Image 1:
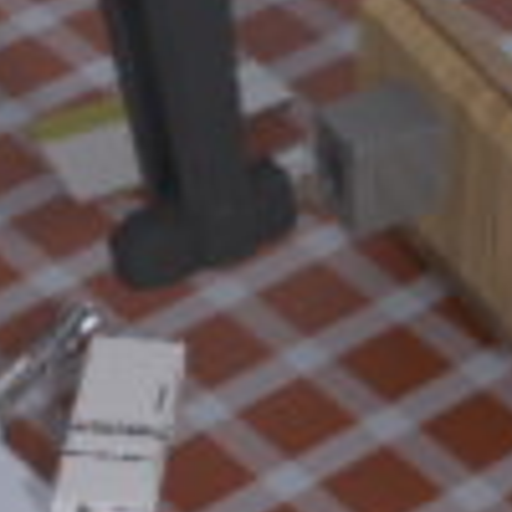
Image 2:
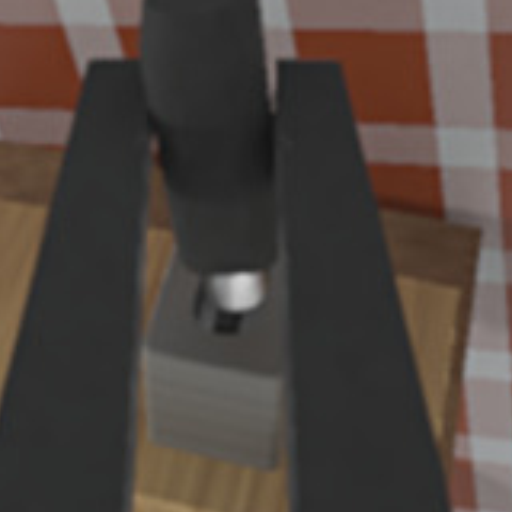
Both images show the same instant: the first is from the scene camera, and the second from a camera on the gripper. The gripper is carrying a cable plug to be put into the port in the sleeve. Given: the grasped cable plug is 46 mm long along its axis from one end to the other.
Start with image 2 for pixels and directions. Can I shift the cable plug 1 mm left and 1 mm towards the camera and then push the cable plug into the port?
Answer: Not yet. That move goes the wrong way. Tilt the cable plug's tail end 6° right, pivoting on its tip. Turn it 13° clockwise, as seen from its tail end. Move the cable plug 1 mm left and 1 mm away from the camera. Then guide it straight in.
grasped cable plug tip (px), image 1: (310, 178)
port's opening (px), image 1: (333, 174)
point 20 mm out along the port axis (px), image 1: (248, 203)
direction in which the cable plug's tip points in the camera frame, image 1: [0.83, -0.40, 0.40]
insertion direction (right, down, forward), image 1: [0.88, -0.33, 0.34]
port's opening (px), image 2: (231, 288)
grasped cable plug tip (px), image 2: (236, 266)
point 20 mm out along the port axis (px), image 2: (232, 183)
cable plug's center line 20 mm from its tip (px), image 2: (219, 153)
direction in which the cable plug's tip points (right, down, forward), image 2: [0.16, 0.73, 0.66]
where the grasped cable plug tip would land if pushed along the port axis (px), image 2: (235, 291)
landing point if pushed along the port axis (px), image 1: (332, 171)

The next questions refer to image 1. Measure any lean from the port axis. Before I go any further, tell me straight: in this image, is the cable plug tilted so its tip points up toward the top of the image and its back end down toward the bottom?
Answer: Yes
